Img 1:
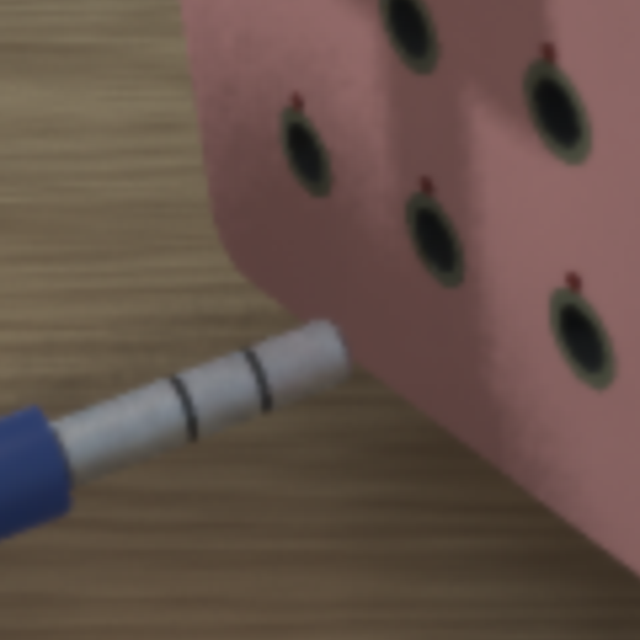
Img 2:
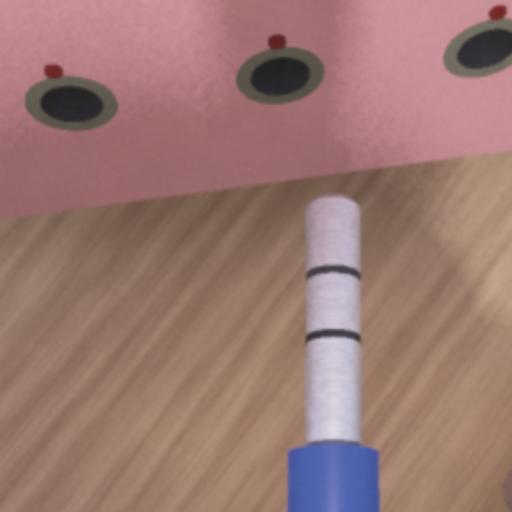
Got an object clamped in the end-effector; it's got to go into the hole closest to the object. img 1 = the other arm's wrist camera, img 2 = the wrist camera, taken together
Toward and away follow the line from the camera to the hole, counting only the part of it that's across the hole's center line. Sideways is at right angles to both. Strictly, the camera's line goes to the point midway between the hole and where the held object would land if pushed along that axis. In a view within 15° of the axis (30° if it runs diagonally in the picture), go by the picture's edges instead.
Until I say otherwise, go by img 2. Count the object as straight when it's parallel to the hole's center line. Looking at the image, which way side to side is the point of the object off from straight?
Right
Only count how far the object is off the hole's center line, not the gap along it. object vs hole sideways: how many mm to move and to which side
3.9 mm, left
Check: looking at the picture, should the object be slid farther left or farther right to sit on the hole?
Farther left
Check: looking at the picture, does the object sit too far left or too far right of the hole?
Too far right
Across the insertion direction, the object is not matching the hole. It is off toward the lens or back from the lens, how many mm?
Back from the lens, 3.8 mm.
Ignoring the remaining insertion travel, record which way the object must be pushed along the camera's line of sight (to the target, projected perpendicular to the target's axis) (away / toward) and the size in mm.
Toward, 3.8 mm
